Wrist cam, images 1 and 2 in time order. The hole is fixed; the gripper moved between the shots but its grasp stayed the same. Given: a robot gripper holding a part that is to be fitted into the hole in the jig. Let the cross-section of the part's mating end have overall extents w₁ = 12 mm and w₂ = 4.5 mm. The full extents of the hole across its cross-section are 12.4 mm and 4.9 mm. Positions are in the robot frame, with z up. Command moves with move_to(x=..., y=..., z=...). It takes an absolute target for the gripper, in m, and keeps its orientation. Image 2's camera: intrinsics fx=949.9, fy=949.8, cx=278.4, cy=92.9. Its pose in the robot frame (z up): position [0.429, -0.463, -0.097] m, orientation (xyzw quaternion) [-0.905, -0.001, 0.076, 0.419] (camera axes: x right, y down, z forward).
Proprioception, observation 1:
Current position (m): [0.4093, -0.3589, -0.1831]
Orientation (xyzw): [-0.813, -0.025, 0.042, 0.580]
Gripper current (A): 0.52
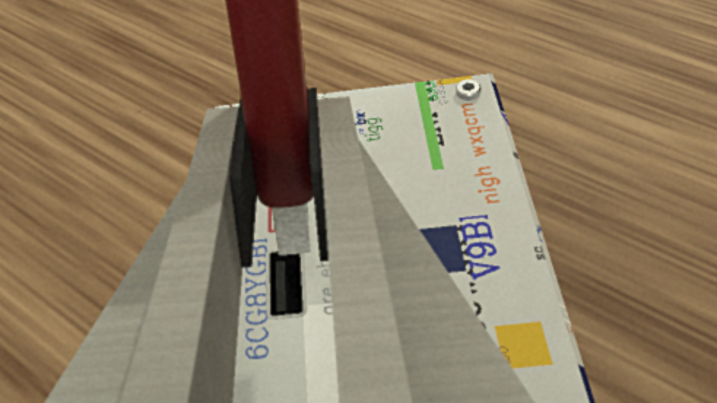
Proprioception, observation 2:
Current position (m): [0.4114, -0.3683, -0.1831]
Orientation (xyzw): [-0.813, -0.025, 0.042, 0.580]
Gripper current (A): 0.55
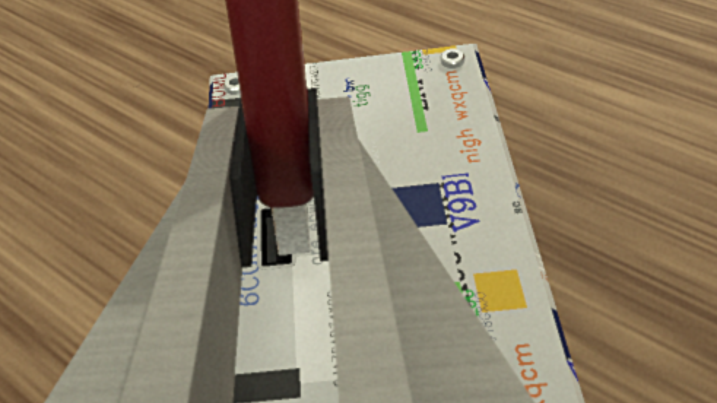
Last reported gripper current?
0.55 A
